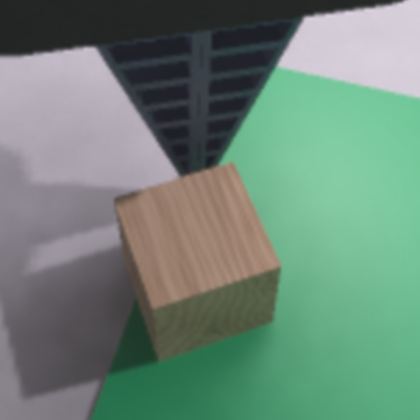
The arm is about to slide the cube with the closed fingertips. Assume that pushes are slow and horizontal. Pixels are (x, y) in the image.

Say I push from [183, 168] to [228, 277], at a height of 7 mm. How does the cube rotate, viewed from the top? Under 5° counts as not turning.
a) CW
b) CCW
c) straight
a

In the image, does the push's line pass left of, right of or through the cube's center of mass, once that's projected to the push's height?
Right of it

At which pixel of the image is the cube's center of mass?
[196, 262]

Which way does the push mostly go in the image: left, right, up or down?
down
